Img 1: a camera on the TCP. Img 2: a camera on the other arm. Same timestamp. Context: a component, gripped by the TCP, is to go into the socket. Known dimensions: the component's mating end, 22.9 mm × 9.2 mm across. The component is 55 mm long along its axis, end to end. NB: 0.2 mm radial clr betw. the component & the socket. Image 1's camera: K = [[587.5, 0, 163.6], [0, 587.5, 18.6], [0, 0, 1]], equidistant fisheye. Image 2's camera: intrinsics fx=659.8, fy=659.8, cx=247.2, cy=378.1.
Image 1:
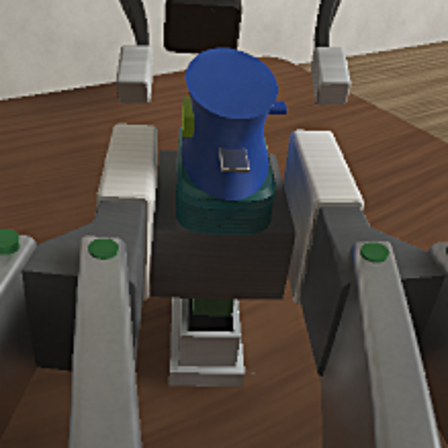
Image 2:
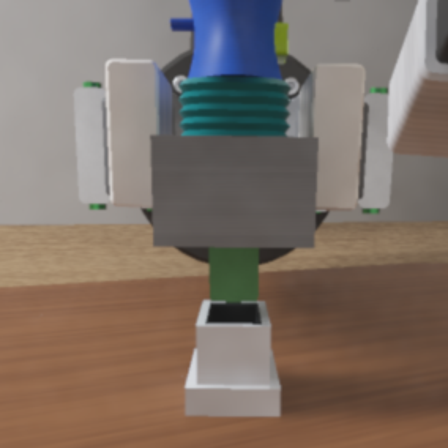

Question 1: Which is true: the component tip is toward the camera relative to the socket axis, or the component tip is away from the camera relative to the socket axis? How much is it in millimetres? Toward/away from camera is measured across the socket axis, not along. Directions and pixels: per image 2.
0 mm
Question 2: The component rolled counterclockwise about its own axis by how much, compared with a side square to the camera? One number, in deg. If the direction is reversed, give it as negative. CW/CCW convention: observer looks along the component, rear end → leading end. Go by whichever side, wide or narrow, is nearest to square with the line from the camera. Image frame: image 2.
0
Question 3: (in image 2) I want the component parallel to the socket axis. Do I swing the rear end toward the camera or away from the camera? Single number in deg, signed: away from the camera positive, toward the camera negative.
0
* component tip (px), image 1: [210, 284]
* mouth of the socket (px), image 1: [209, 296]
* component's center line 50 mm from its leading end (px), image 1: [229, 102]
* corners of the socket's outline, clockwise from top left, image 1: [190, 266], [226, 267], [231, 330], [190, 329]
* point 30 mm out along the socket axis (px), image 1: [219, 200]
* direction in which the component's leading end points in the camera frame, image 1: [-0.04, 0.96, 0.29]
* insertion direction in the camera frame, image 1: [-0.03, 0.96, 0.29]
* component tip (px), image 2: [234, 292]
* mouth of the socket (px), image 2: [233, 312]
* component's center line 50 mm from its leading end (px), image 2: [235, 21]
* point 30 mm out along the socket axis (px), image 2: [235, 159]
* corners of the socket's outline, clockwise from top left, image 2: [212, 302], [255, 303], [258, 324], [208, 323]
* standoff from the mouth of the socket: 4 mm
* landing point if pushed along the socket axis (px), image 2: [233, 312]
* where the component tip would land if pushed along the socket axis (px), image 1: [209, 296]
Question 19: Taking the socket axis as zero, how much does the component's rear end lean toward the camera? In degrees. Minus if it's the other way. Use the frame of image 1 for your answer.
0
